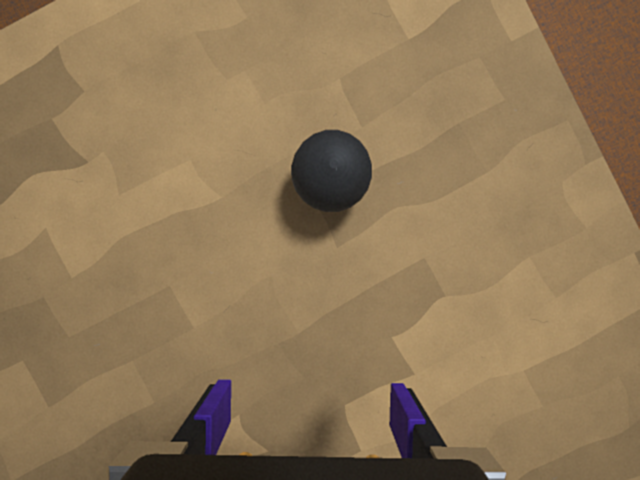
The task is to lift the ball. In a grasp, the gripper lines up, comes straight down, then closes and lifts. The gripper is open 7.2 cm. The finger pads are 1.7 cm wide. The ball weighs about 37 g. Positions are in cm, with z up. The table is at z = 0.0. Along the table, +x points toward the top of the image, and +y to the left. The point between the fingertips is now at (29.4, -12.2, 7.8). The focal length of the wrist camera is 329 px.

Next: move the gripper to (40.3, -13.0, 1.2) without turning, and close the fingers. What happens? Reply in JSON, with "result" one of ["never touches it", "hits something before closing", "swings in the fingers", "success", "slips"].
{"result": "success"}

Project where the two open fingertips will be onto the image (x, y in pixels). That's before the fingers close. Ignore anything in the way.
(268, 181) and (380, 184)

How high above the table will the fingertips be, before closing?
1.2 cm

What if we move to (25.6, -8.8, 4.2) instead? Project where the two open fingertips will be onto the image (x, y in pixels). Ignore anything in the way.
(187, 434) and (314, 437)

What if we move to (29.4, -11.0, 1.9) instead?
(235, 352) and (349, 355)

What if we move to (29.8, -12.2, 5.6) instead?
(242, 371) and (380, 374)

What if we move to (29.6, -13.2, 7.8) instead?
(251, 397) and (409, 400)

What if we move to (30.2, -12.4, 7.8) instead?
(235, 384) and (394, 387)

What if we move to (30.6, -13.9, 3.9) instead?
(277, 344) and (402, 347)

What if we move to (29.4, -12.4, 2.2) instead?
(256, 354) and (371, 356)

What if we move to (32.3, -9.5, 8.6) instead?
(161, 343) and (330, 347)
